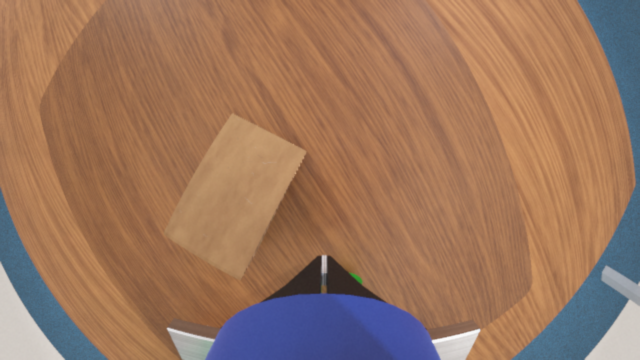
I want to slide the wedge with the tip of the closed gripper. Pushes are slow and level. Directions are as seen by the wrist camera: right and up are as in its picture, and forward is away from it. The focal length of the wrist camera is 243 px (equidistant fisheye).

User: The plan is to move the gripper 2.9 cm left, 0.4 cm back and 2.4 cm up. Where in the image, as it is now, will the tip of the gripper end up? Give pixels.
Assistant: (262, 214)

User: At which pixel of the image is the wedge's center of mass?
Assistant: (230, 205)

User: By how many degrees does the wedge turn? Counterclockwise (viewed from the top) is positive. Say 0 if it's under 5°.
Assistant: 9
